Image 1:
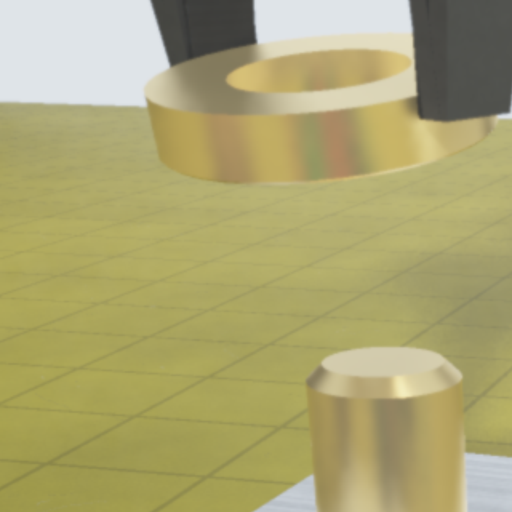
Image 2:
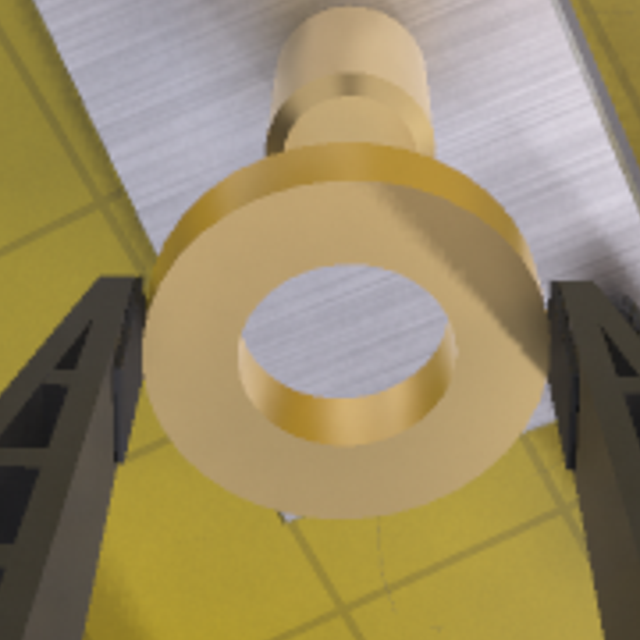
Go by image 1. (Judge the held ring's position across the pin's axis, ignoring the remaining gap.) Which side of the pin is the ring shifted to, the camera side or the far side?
The camera side, 3 mm.
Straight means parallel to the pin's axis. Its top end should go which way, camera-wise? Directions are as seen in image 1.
Away from the camera.
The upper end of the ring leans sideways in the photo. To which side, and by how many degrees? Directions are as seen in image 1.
Left, 5°
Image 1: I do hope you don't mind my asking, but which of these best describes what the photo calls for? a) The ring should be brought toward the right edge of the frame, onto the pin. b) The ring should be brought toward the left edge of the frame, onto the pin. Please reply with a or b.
a
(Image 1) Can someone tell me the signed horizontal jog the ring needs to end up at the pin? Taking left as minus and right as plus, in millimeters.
+4 mm
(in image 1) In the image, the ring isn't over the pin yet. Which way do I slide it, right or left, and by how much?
Right, 4 mm
